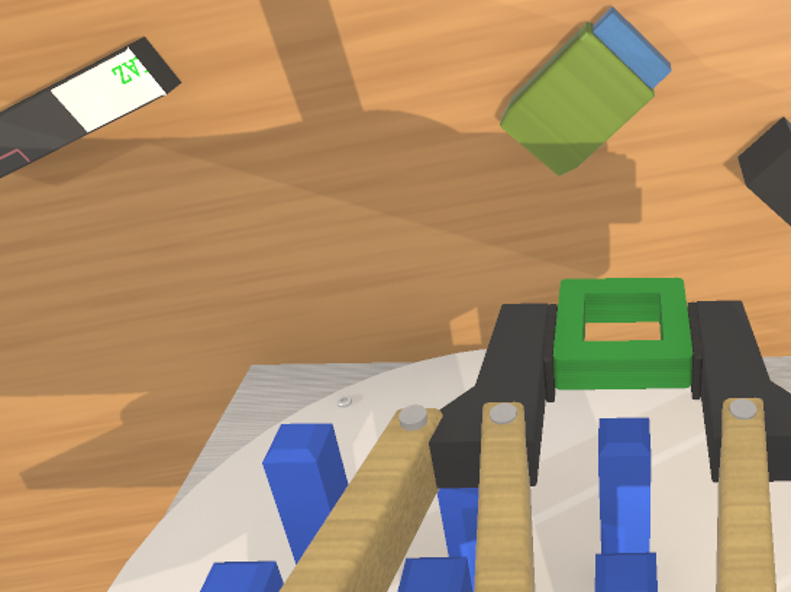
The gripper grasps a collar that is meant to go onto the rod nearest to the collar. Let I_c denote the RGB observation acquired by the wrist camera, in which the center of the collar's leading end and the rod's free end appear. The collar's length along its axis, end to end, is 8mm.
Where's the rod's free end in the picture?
x=624, y=430
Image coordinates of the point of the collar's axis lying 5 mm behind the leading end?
x=622, y=327
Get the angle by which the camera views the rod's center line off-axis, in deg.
45°
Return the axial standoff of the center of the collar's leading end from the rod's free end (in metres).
0.026 m
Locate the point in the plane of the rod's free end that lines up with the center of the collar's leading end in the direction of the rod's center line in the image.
x=623, y=435
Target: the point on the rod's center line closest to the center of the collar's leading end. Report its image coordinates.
x=623, y=340
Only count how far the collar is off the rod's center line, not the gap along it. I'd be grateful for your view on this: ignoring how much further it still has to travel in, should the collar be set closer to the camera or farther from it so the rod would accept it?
farther
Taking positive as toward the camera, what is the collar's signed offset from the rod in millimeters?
+2 mm
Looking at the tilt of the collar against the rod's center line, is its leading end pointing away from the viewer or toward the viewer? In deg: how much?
0°
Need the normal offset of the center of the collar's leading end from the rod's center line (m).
0.002 m
